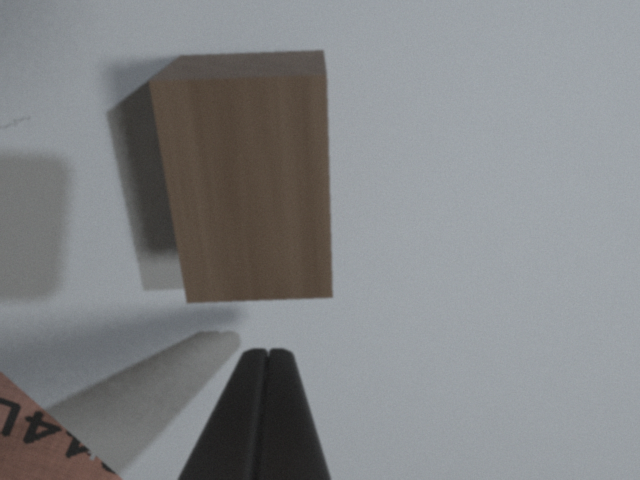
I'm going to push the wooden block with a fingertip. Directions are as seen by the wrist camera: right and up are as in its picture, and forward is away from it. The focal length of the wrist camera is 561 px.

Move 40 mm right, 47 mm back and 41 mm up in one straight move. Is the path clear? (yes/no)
yes

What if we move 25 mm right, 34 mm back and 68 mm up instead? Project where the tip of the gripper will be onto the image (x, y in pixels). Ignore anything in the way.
(379, 48)

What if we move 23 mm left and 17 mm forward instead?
(193, 343)

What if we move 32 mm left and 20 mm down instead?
(145, 431)
